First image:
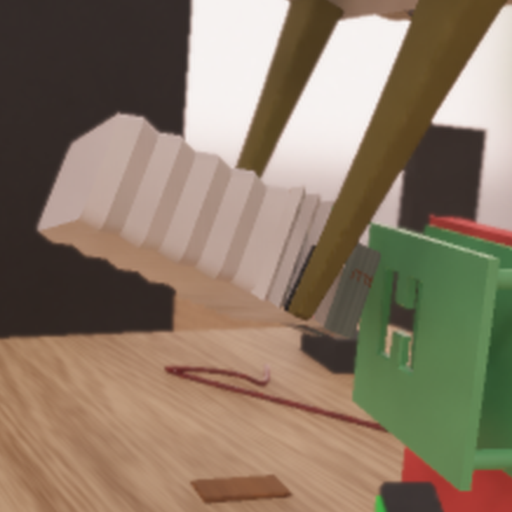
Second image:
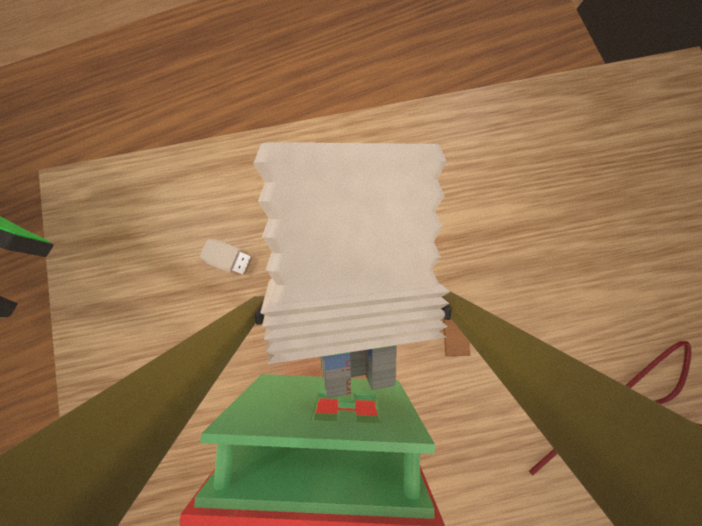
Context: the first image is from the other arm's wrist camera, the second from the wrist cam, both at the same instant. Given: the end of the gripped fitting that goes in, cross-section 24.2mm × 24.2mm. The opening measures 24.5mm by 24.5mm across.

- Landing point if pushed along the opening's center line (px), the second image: (352, 412)

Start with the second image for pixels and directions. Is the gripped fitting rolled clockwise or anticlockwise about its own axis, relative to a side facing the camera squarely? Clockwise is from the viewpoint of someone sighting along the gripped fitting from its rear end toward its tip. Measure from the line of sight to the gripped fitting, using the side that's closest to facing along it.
Anticlockwise

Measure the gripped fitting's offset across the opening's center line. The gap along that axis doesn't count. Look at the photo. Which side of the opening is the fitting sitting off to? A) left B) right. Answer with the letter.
B

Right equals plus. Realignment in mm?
-2.2 mm

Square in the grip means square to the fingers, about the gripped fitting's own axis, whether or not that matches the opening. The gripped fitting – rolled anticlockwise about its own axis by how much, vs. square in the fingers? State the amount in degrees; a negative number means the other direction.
12
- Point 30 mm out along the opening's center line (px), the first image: (294, 317)
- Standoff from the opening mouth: 15.2 mm

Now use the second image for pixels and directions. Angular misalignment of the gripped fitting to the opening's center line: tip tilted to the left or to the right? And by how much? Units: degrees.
3° right

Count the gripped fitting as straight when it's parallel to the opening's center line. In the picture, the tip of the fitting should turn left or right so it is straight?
left

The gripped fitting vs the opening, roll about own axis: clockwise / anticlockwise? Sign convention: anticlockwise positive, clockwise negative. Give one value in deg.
12
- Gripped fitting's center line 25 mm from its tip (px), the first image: (267, 262)
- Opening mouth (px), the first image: (397, 319)
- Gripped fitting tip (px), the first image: (345, 296)
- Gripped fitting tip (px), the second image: (353, 370)

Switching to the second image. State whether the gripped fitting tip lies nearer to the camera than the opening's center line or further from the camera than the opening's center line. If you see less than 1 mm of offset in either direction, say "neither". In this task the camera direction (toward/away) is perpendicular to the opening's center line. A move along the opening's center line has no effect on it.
Nearer

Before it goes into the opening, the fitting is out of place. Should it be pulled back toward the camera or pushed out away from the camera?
Pushed out

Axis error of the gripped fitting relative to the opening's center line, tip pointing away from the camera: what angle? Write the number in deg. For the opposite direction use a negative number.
21

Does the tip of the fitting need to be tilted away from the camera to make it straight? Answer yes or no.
no
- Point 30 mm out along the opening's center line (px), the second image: (350, 328)
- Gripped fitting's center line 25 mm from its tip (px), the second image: (352, 310)
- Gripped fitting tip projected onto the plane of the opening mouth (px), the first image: (397, 298)
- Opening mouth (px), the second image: (347, 405)

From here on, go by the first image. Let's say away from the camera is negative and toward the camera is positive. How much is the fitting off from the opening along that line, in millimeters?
-0.9 mm

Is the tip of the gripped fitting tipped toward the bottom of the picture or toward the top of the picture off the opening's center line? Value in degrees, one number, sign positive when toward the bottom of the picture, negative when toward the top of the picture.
19

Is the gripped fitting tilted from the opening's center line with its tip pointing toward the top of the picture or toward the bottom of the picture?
Down
